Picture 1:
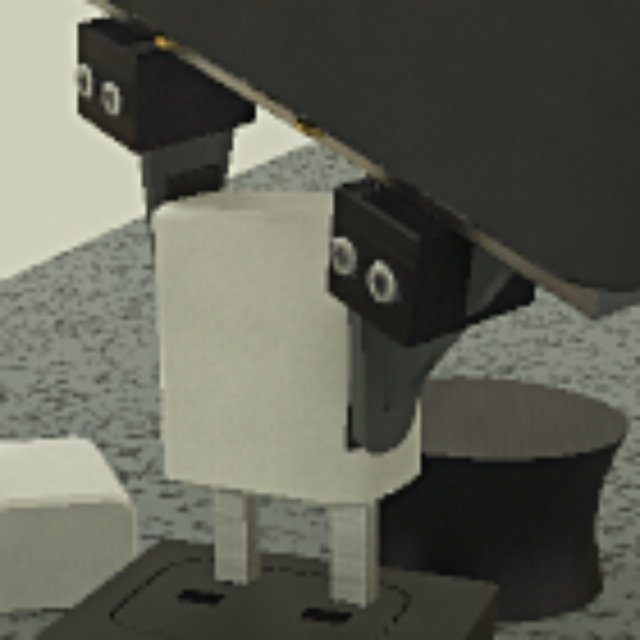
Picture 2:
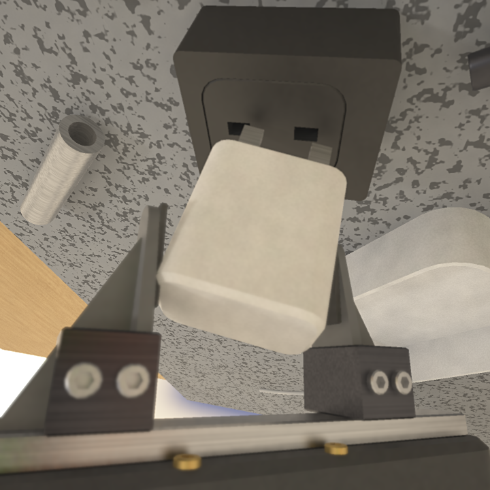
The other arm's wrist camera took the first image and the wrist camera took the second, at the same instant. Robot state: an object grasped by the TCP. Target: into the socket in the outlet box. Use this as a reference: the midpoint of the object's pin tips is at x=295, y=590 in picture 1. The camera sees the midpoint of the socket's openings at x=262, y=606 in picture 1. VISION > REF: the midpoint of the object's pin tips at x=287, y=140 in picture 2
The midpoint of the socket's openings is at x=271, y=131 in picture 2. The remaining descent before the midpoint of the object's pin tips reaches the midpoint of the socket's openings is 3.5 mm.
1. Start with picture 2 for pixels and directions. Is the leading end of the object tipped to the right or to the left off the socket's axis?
Right

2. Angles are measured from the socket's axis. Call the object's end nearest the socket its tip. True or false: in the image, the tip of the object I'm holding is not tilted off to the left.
True

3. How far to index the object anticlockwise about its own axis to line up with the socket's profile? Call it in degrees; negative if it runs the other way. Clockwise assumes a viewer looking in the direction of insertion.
11

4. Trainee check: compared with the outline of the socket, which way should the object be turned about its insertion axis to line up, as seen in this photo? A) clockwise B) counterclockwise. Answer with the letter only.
B

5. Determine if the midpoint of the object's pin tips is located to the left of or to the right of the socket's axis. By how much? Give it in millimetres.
5 mm right

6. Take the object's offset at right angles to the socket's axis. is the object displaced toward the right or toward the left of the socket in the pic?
toward the right

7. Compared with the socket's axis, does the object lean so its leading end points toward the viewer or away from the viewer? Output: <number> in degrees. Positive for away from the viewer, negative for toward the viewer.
0

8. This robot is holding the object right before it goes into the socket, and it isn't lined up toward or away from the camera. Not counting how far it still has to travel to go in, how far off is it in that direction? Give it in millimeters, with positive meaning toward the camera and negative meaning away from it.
+1 mm

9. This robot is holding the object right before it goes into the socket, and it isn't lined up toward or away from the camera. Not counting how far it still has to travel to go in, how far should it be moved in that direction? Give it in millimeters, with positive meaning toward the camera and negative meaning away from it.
-1 mm
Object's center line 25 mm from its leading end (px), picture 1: x=292, y=443
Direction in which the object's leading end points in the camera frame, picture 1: [0.04, 0.95, 0.32]

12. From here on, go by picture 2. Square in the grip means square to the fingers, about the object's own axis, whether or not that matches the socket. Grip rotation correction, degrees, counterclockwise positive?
-21°
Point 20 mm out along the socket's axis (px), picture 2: x=260, y=174
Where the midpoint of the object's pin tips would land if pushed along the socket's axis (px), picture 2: x=288, y=132
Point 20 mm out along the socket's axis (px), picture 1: x=264, y=490
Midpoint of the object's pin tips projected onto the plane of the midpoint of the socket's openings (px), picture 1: x=294, y=611

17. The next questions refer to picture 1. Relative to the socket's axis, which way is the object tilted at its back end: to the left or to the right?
Left

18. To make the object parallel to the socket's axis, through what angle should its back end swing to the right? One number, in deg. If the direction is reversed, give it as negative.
2

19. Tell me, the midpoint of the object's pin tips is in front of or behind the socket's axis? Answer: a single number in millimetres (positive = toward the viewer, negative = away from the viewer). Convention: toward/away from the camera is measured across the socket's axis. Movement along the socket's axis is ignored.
2

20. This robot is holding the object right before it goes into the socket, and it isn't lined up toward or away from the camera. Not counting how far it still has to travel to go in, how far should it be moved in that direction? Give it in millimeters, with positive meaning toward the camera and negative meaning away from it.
-2 mm
